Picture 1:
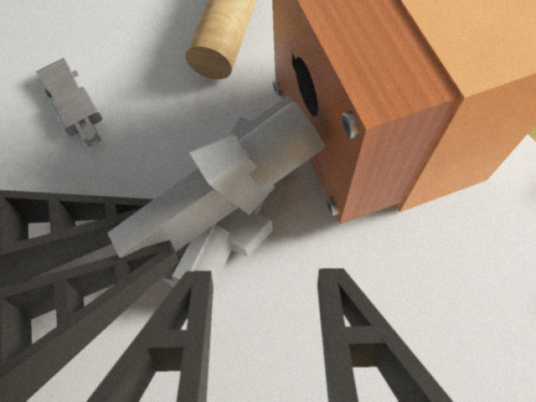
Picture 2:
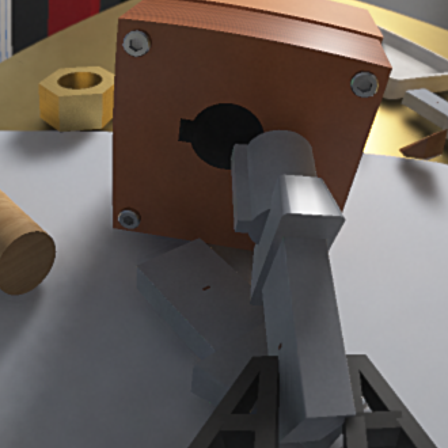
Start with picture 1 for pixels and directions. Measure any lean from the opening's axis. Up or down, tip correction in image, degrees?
Down 17.1°

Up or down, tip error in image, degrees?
Up 17.1°

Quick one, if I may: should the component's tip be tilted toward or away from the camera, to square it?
Away

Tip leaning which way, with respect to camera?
Toward the camera.

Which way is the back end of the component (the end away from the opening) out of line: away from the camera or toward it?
Away from the camera

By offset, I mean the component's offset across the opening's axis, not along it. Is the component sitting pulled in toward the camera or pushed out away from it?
Pulled in toward the camera, 7.4 mm.

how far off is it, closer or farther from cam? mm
closer, 7.4 mm

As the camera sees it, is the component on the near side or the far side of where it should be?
the near side

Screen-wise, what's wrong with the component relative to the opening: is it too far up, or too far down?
It's too far down on the screen.
